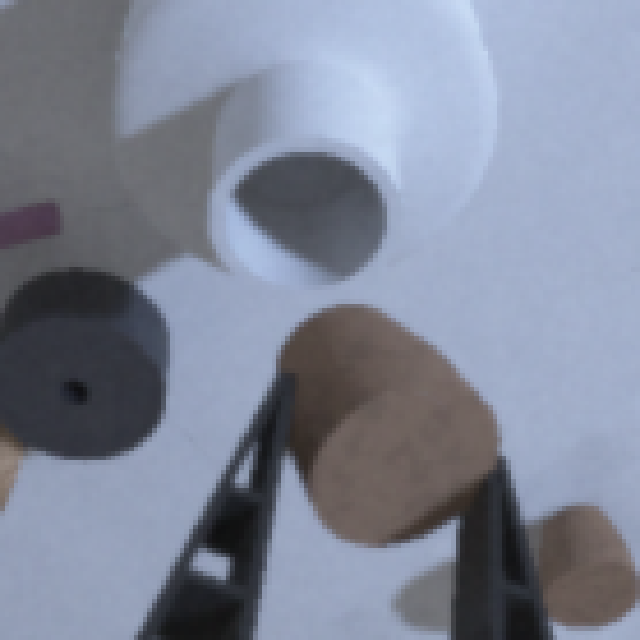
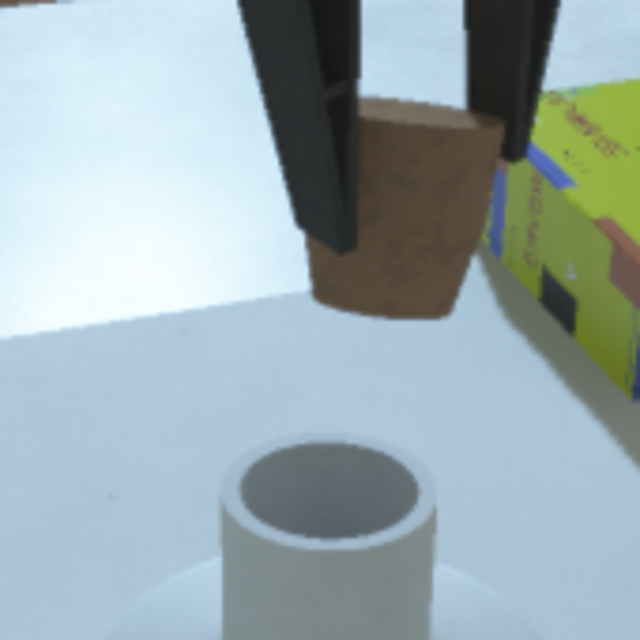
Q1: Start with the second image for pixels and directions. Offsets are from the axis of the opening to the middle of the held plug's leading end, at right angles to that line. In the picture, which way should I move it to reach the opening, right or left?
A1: left

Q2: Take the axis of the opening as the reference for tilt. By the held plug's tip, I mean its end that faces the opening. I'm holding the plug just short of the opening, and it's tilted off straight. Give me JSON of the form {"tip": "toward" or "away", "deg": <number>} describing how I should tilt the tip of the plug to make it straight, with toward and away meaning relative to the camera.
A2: {"tip": "away", "deg": 17}

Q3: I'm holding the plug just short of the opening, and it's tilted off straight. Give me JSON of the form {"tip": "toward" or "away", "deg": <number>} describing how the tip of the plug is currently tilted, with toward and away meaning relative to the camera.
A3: {"tip": "toward", "deg": 17}

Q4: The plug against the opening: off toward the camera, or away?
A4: away

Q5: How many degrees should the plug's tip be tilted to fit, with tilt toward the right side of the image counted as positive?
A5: 5°

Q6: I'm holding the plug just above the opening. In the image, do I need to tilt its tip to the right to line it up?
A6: Yes
